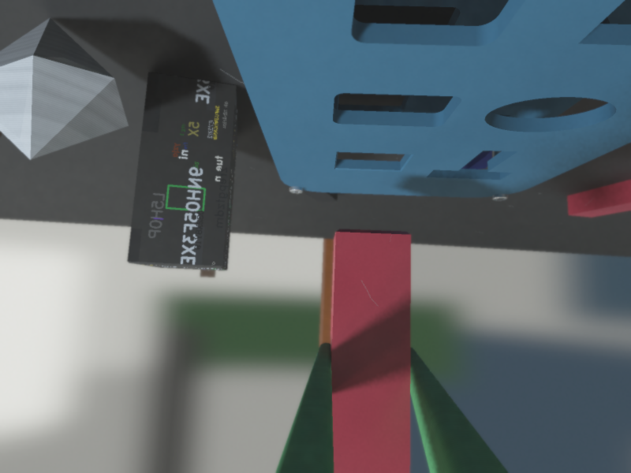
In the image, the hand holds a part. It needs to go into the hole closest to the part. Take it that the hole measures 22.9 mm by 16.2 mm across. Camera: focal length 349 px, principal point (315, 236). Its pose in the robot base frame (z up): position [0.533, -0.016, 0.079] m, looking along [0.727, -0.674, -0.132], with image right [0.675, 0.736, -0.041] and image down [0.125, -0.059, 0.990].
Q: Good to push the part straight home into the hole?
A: Yes. It's lined up and straight, so guide it straight in.
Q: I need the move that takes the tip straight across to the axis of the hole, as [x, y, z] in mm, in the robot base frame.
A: [-0.1, 0.0, 0.0]
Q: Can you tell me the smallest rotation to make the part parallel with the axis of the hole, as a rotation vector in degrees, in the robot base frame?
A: [0, 0, 0]
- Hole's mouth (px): (371, 162)
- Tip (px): (369, 233)
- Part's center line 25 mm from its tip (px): (368, 311)
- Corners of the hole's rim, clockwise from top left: (337, 152), (411, 154), (400, 171), (335, 169)
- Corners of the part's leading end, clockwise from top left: (339, 228), (406, 231), (396, 237), (337, 234)
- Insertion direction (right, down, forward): [0.04, -0.99, 0.13]
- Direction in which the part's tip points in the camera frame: [0.04, -0.99, 0.13]
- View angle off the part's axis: 82°
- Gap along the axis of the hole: 23.8 mm
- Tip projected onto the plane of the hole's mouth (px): (371, 162)
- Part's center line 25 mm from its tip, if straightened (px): (368, 311)
